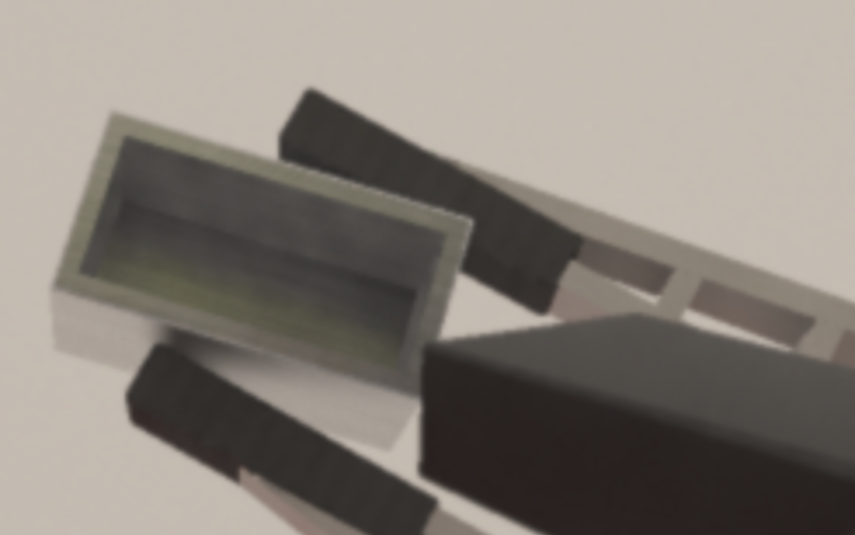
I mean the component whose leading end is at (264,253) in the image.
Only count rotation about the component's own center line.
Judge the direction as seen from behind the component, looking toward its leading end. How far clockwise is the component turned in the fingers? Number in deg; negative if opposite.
13
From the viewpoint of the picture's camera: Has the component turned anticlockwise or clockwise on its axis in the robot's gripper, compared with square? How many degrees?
13° anticlockwise
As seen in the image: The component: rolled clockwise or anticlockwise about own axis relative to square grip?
anticlockwise
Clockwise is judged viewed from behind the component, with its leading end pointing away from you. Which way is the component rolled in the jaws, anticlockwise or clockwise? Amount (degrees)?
13° clockwise
